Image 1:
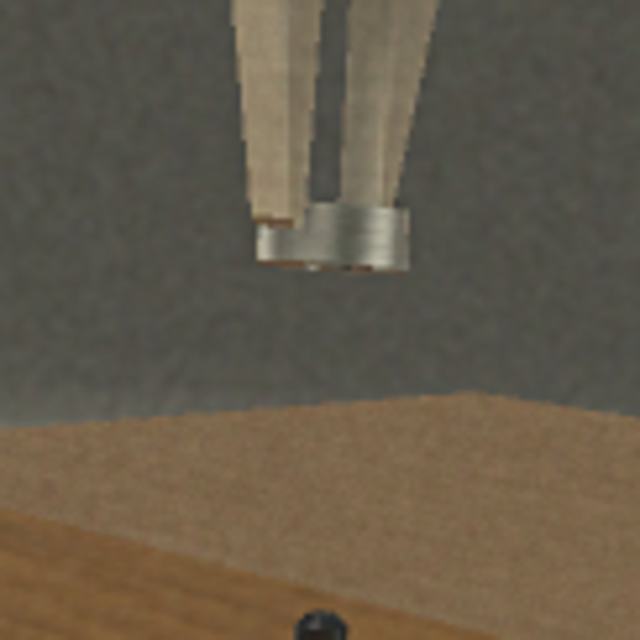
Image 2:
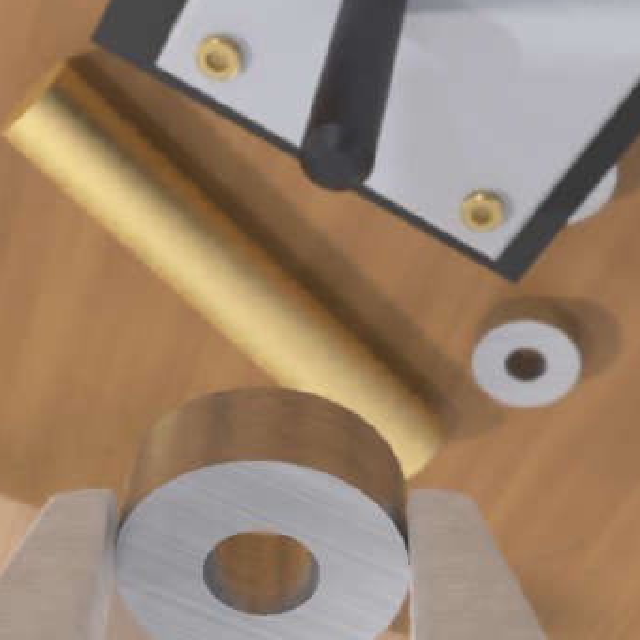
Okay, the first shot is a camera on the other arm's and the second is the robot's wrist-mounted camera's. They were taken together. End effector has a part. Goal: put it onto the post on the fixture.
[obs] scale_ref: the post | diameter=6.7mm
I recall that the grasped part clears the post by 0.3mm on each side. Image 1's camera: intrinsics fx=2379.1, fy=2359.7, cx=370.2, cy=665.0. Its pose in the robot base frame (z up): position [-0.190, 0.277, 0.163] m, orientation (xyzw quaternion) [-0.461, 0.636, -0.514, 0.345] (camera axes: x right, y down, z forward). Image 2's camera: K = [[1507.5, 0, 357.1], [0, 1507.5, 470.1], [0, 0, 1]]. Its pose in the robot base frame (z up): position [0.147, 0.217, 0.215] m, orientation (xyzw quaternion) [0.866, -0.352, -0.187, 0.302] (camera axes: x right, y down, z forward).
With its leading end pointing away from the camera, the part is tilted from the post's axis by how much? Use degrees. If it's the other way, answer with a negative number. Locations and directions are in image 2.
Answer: 2

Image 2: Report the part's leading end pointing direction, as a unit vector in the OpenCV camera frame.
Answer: [0.00, -0.65, 0.76]

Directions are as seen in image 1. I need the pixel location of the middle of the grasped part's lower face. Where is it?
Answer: (331, 268)

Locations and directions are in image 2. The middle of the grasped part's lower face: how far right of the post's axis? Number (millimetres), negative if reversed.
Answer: 0.8

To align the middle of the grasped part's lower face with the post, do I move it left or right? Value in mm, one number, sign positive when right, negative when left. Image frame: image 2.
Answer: -0.8

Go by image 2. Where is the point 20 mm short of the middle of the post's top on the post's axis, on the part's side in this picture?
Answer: (302, 298)

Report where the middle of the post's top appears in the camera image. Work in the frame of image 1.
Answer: (321, 613)

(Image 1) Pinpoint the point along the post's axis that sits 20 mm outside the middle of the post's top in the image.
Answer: (326, 457)

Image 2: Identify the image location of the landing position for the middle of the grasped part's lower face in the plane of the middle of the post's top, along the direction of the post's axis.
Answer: (344, 161)

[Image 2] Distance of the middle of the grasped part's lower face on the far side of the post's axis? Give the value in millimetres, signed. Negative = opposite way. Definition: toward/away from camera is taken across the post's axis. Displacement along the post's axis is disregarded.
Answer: -0.8

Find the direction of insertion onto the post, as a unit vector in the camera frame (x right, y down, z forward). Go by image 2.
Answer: [0.11, -0.65, 0.75]

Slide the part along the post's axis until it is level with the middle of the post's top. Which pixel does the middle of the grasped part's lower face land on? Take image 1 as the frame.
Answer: (320, 611)

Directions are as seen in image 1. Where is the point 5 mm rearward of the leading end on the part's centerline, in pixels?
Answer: (333, 227)

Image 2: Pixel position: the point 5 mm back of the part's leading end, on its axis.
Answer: (263, 547)

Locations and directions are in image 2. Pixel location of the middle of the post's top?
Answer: (334, 167)

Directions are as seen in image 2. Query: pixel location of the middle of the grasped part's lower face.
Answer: (267, 494)

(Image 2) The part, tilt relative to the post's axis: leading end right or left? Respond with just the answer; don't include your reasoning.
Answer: Left

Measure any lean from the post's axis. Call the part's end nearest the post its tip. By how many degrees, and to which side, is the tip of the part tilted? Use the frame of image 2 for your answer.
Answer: 6° to the left
